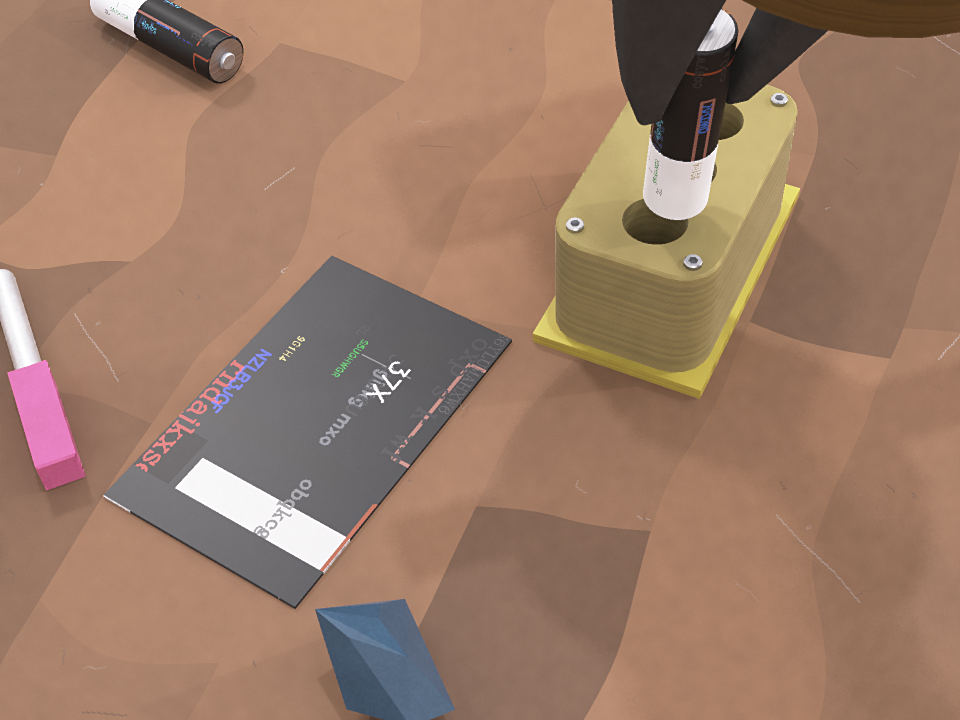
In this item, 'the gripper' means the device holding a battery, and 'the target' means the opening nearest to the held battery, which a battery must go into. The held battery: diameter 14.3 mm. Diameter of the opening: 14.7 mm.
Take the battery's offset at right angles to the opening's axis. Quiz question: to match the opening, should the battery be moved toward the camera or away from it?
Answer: Toward it
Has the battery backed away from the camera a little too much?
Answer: Yes
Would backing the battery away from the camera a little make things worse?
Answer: Yes
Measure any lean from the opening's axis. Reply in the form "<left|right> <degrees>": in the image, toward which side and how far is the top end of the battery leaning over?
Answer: right 2
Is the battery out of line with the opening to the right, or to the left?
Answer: right
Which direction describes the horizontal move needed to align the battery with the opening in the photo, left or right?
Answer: Left
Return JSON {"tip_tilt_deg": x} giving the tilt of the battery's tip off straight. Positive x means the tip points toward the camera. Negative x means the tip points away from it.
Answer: {"tip_tilt_deg": -6}
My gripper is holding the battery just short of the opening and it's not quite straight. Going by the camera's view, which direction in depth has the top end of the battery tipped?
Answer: Toward the camera
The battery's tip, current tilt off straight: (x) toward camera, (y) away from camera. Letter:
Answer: y
